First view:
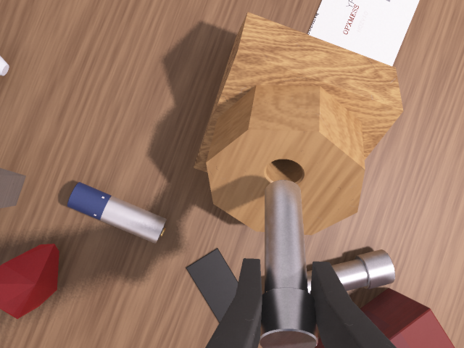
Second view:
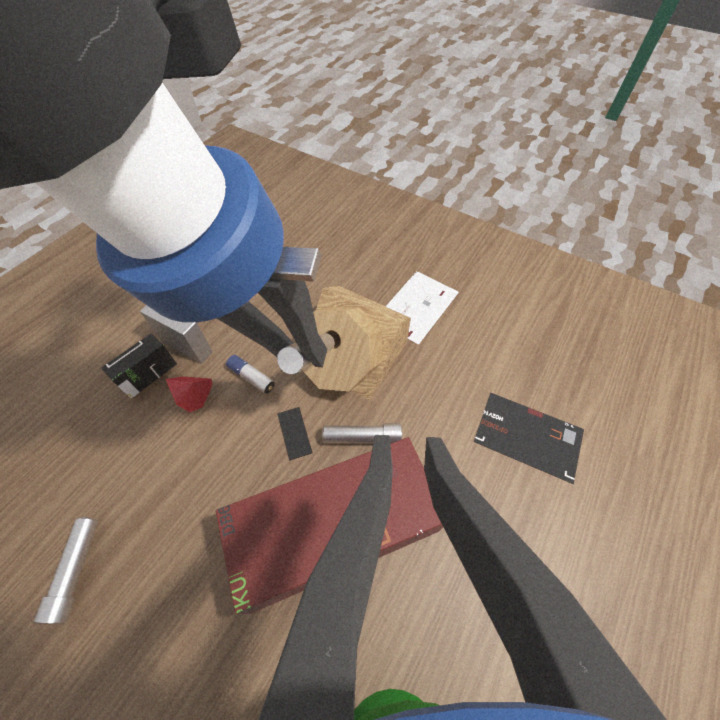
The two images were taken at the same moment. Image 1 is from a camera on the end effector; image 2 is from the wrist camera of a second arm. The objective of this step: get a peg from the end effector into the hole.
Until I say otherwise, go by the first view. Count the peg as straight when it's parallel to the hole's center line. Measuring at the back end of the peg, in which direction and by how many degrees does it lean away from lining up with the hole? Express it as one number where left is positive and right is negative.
-6°
